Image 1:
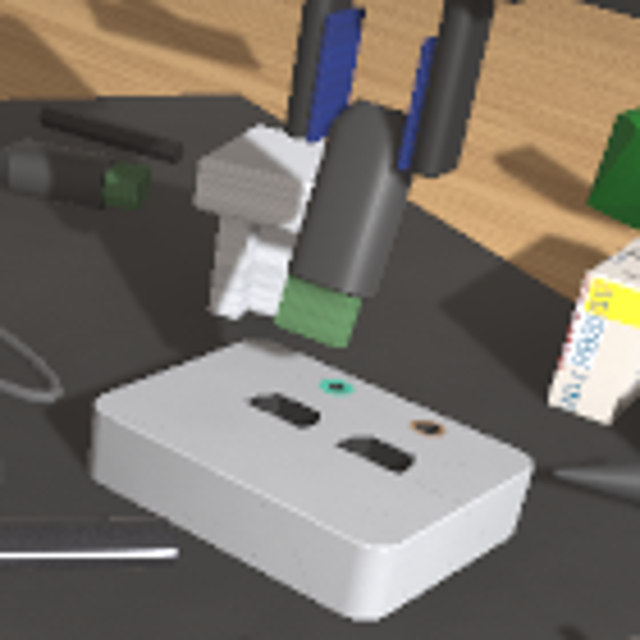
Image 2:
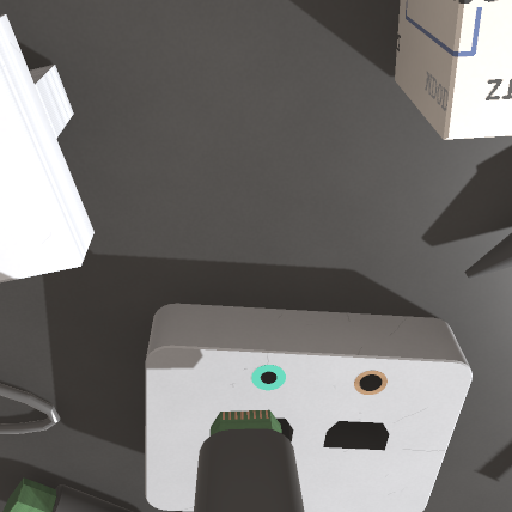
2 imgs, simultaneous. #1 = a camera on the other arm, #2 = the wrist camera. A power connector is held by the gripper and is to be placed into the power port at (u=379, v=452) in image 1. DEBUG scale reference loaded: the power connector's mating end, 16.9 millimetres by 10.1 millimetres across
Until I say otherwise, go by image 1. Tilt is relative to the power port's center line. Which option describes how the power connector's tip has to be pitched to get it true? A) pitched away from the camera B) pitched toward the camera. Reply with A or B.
A

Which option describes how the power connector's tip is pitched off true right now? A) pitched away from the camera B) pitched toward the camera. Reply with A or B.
B

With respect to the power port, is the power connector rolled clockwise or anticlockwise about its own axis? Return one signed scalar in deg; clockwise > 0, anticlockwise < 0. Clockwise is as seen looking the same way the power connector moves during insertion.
-6

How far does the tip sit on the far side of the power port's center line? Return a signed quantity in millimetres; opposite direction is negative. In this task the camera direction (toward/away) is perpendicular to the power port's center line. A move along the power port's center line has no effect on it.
28.6

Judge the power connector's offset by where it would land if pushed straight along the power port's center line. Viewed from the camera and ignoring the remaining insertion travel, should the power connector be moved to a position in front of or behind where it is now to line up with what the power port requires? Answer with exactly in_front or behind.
in_front

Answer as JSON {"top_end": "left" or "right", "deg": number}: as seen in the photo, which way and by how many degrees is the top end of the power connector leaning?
{"top_end": "right", "deg": 8}

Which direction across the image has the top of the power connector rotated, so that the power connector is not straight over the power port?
Right
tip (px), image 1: (313, 336)
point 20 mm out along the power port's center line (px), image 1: (398, 366)
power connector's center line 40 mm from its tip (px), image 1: (371, 154)
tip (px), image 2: (245, 429)
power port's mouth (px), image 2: (357, 435)
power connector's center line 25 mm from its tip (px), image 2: (248, 498)
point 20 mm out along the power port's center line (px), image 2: (372, 501)
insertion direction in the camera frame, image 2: [-0.01, -0.49, 0.87]
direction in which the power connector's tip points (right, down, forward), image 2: [-0.01, -0.23, 0.97]
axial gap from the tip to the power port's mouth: 12.0 mm
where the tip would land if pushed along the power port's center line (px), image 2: (244, 392)
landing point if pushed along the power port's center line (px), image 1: (304, 384)

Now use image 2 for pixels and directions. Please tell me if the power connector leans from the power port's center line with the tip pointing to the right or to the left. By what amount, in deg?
left, 2°

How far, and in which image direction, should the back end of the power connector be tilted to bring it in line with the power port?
2° to the left
